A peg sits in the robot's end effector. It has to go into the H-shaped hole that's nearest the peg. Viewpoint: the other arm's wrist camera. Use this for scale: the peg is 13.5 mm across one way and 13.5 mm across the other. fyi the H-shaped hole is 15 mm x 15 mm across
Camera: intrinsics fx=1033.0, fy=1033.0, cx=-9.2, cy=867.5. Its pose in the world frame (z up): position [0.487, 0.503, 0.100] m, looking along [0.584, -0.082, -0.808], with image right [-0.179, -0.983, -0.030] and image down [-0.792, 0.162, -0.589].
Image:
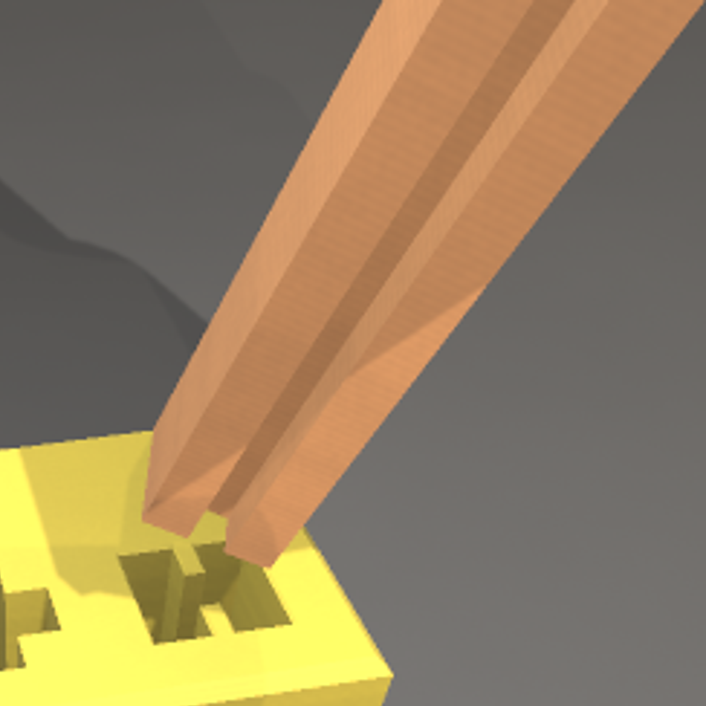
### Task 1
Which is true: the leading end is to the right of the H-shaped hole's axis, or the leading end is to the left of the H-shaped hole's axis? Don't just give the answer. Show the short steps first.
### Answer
Leading end at [210, 497], H-shaped hole at [203, 586]
Gap along the axis ≈ 12.0 mm
Pushed straight in, it lands at [194, 595]
Its miss has a component of 7.0 px left
Scale that way ≈ 9.35 px/mm
Offset = 7.0 / 9.35 = 0.7 mm
So: Left

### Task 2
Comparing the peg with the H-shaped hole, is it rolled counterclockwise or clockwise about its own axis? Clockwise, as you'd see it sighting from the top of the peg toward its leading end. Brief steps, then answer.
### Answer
Across its leading end, its midline runs from [147, 473] to [271, 521]
Matched to the H-shaped hole, that would run from [148, 490] to [268, 505]
So it's rolled about 19° clockwise
So: Clockwise

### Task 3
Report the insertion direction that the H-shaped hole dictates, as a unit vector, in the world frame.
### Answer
[0.00, 0.00, -1.00]

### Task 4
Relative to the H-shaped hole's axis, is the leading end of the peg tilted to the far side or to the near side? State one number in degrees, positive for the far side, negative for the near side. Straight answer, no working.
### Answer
4

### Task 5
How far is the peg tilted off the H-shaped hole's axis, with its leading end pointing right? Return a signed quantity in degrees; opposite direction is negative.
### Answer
-20

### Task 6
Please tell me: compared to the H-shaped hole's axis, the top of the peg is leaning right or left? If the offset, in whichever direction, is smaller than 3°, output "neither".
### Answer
Right

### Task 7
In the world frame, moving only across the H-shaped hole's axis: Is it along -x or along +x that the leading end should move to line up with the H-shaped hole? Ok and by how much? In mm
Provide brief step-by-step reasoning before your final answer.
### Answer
Move right ≈ 0.8 mm, along [-0.39, -0.92, 0.00]
Move to the far side ≈ 1.6 mm, along [0.92, -0.39, 0.00]
x: 0.8 × -0.39 + 1.6 × 0.92 = 1.2 mm
So: +x, 1.2 mm

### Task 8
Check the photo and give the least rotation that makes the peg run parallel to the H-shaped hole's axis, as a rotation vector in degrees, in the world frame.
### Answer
[-17, 12, 0]

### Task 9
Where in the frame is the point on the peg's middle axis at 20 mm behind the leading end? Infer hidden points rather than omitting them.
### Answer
[325, 316]

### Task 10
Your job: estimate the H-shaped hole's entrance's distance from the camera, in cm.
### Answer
11.9 cm

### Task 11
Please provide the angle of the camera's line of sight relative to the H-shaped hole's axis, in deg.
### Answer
52°

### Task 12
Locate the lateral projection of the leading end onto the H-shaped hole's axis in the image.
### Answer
[219, 489]
